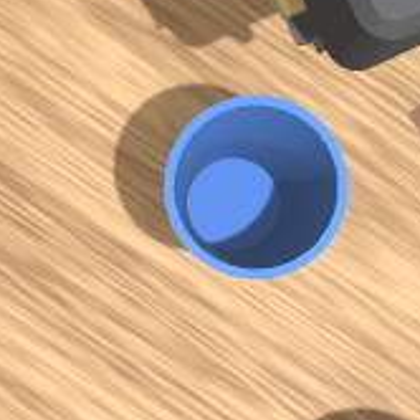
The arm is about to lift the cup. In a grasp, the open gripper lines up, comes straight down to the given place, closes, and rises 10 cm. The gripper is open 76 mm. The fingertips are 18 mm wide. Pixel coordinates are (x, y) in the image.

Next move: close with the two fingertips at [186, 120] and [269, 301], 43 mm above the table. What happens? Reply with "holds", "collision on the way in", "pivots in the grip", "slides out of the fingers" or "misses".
holds
